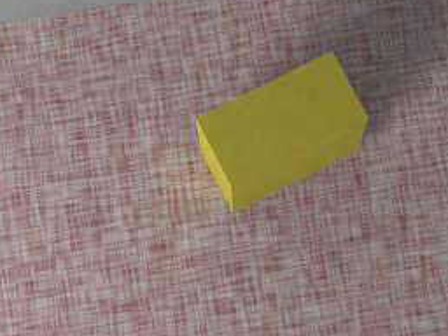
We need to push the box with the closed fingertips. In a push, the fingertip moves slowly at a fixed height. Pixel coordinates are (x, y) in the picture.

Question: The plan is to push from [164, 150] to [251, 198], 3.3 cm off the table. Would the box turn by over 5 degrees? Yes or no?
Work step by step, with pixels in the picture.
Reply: In the picture, it goes mostly right.
The center of mass is at [280, 135].
The push's line passes below the center of mass.
Pushing right, below the center of mass, turns it counterclockwise.
Answer: Yes
